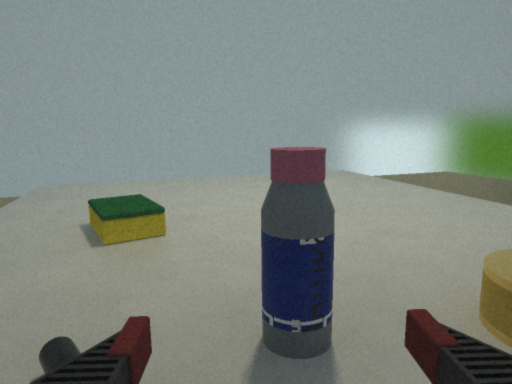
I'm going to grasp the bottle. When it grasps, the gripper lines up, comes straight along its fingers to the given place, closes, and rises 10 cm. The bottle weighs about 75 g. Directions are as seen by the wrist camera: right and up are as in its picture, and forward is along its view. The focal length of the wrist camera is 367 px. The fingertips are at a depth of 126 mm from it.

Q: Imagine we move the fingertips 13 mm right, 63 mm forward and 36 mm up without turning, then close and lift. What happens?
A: It's held firmly, and lifts cleanly.

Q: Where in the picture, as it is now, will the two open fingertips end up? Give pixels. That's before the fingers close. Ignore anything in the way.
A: (211, 216) and (380, 213)

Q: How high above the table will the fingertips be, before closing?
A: 72 mm

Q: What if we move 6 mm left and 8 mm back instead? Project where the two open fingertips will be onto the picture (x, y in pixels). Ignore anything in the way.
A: (126, 344) and (397, 336)
